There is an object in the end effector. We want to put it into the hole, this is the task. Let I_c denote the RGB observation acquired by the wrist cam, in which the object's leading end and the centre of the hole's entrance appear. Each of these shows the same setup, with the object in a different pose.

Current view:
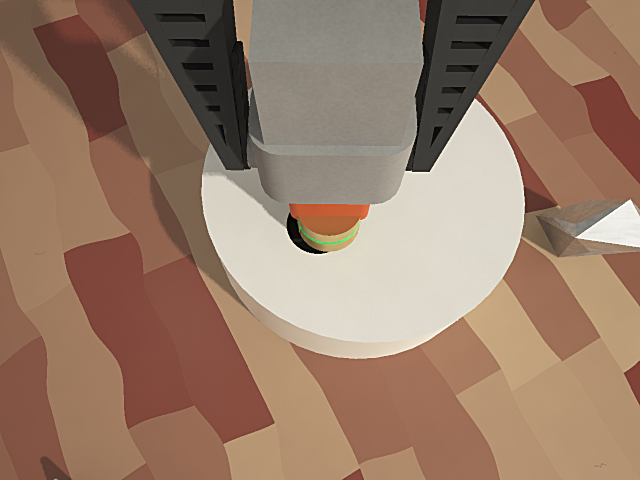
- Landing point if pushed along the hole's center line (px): (328, 224)

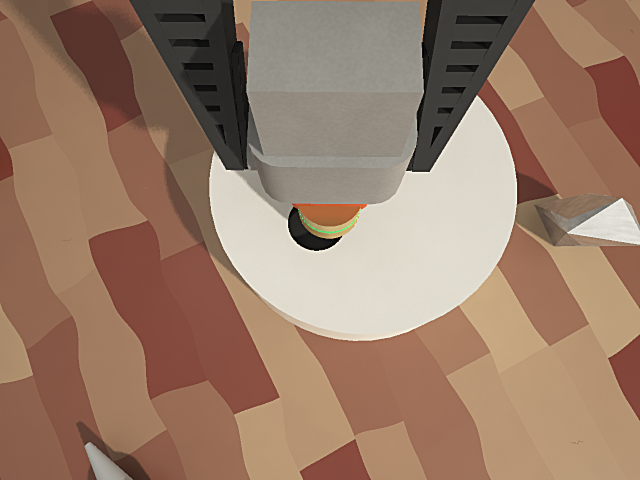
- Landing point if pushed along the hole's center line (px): (328, 219)

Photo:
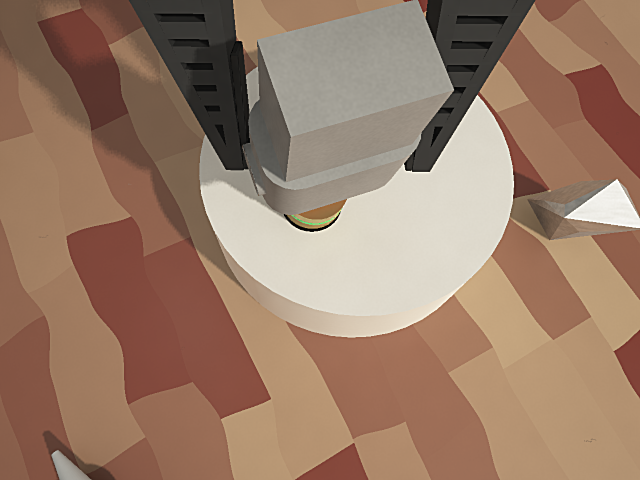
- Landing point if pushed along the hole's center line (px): (311, 204)

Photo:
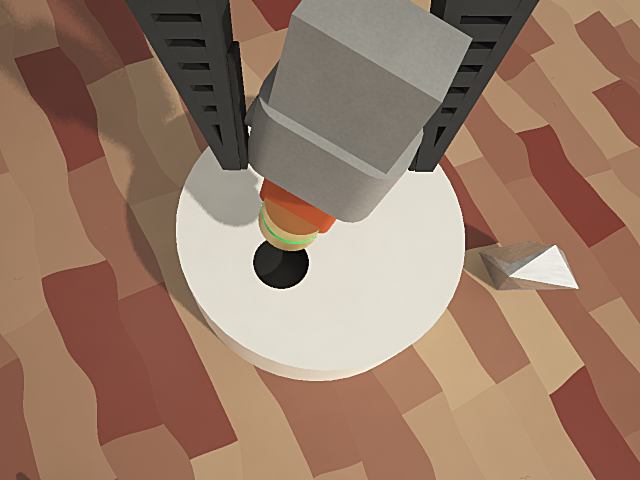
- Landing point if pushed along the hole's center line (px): (285, 248)

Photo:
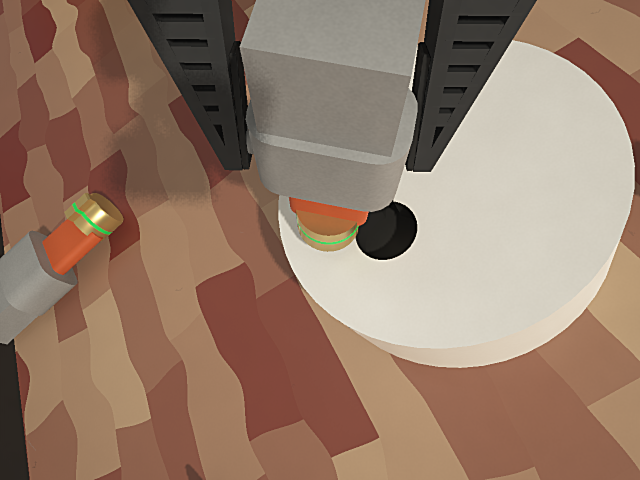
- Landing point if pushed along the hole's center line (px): (332, 228)

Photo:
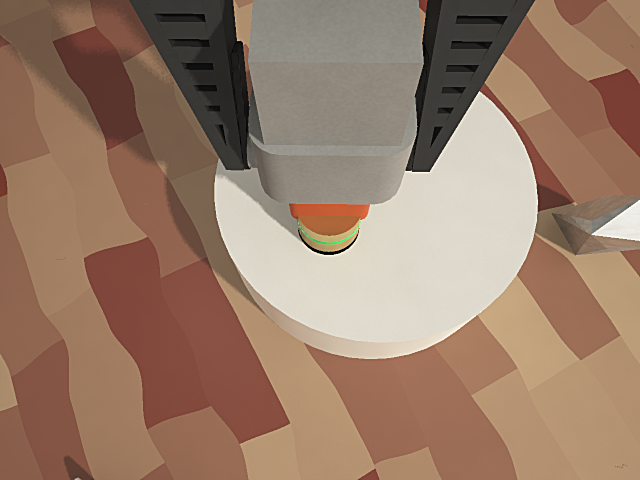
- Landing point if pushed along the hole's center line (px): (328, 226)

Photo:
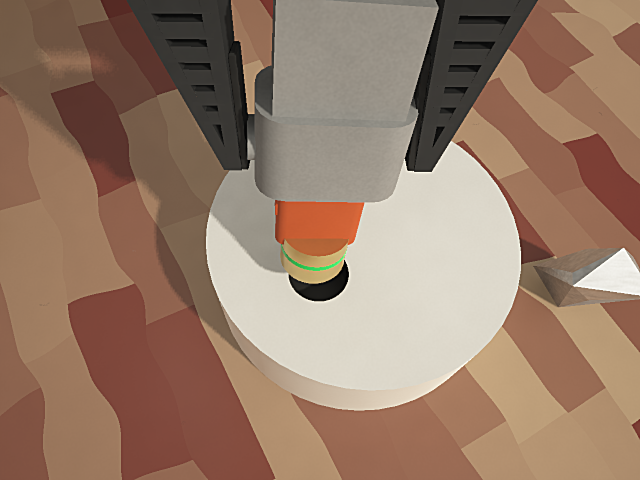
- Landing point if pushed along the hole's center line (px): (311, 272)

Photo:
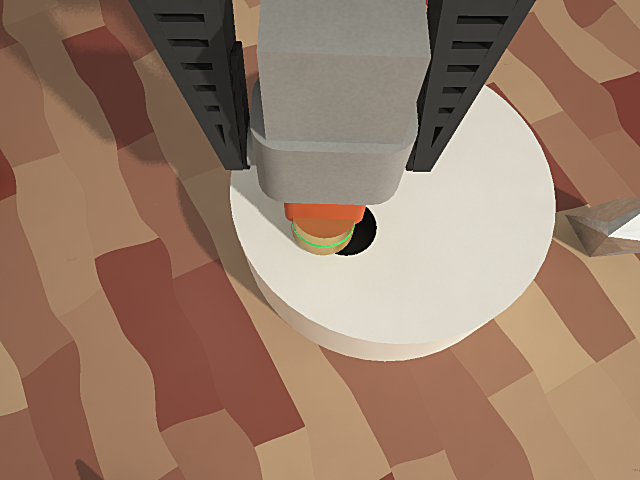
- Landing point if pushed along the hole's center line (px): (322, 228)
